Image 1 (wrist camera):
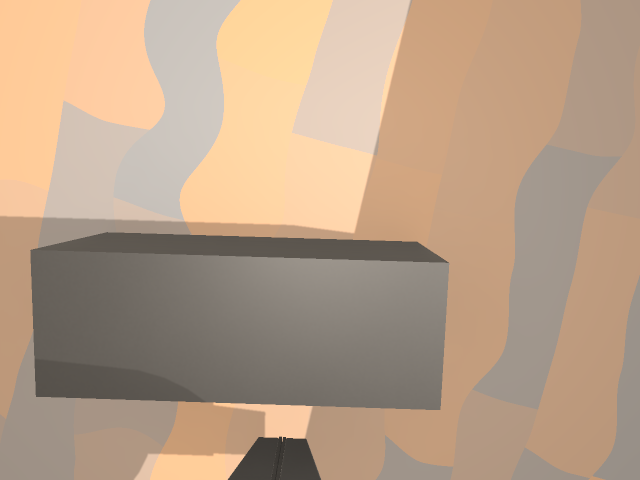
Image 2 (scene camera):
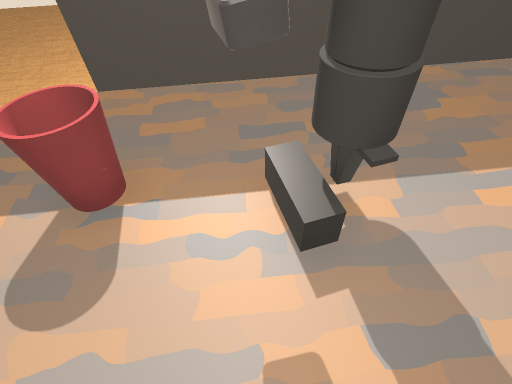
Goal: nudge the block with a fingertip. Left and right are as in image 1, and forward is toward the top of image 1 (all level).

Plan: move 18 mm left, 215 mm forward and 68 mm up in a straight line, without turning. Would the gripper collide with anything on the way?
Yes
